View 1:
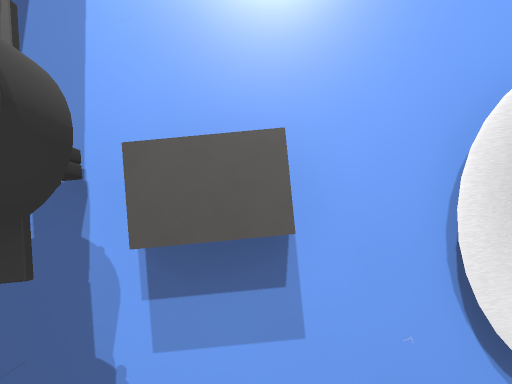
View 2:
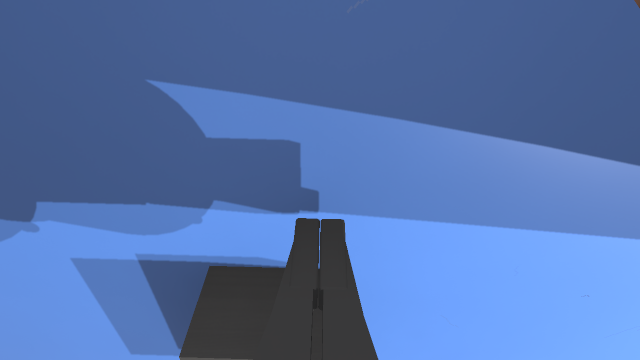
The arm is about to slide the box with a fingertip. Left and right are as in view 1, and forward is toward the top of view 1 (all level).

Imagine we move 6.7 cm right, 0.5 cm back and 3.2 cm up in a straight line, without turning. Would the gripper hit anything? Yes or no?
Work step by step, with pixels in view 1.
Path of the gripper's tip: [71, 165] to [191, 168]
Height above the table: 1.1 cm to 4.3 cm
After 3.3 cm, a finger hits the box at [129, 151].
Answer: Yes
